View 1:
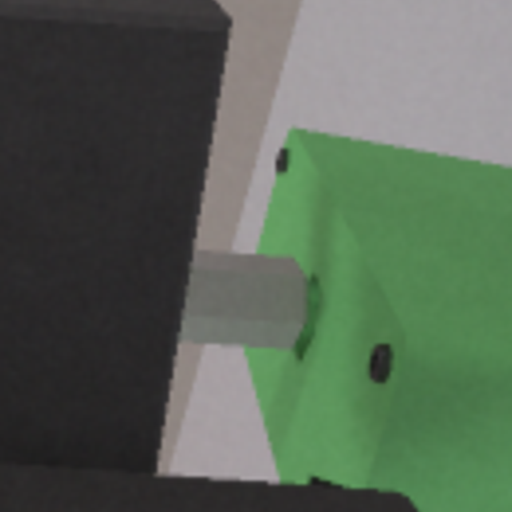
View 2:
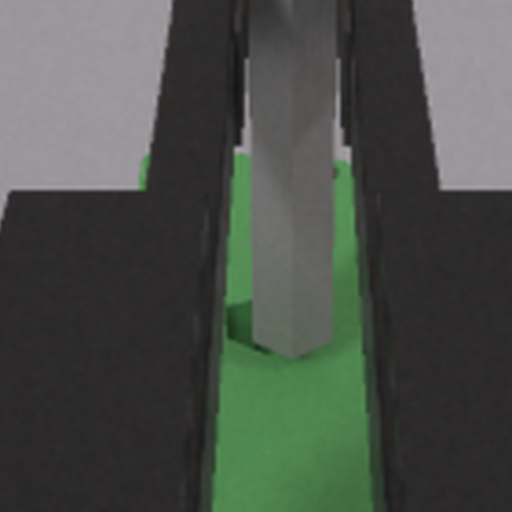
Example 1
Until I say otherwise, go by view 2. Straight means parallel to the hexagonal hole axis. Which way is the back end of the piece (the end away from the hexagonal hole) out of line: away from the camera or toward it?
Toward it
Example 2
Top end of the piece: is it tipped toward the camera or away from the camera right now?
toward
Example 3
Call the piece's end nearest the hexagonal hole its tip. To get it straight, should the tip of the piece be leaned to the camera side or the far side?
Lean it 8° to the camera side.
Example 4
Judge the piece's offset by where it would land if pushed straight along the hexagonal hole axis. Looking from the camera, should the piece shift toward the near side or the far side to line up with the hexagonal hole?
Far side
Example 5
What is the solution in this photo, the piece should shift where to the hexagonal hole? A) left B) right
A
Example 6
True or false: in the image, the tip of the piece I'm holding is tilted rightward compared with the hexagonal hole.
True
